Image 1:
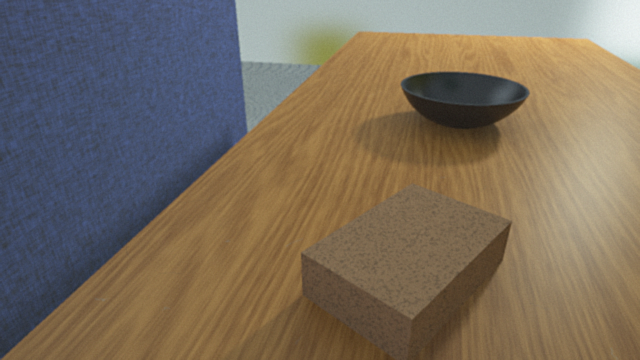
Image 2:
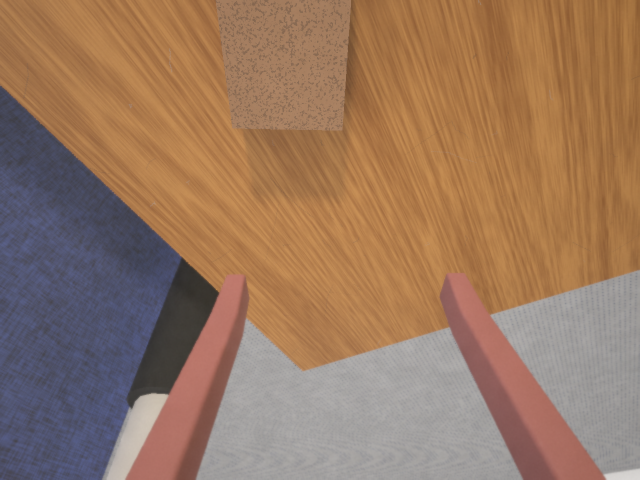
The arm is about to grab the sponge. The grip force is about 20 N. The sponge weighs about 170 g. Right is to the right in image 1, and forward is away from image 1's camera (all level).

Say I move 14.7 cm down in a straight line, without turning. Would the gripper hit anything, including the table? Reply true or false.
true
